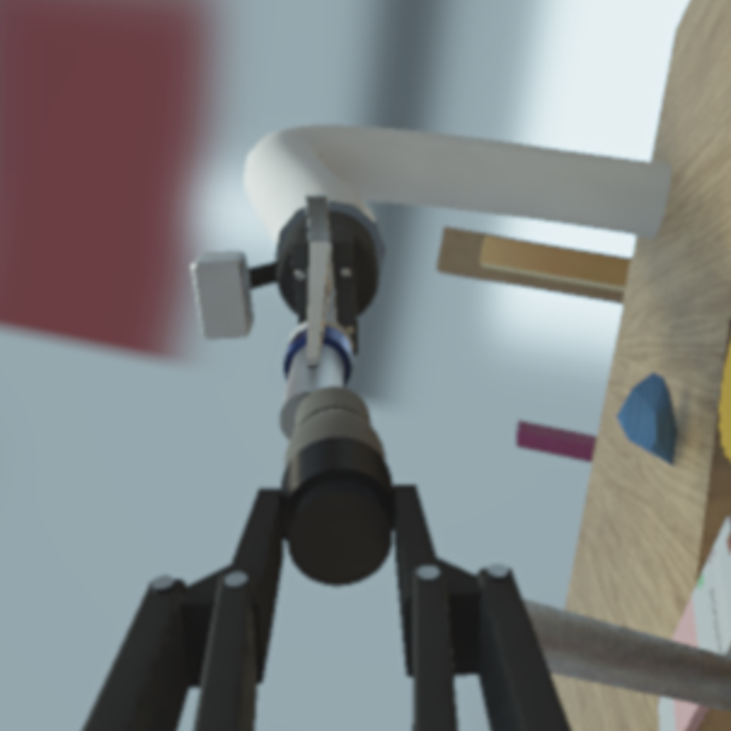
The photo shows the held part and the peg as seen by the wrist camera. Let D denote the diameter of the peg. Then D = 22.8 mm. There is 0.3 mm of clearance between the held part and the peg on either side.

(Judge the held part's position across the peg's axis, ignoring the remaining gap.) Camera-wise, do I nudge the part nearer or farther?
farther
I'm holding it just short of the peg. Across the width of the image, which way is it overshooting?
To the right.
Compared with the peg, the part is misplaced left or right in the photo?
Right
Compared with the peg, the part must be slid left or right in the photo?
Left
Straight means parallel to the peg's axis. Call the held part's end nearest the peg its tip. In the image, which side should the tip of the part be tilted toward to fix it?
Right
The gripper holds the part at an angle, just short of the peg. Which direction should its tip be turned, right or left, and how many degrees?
Right, 3 degrees
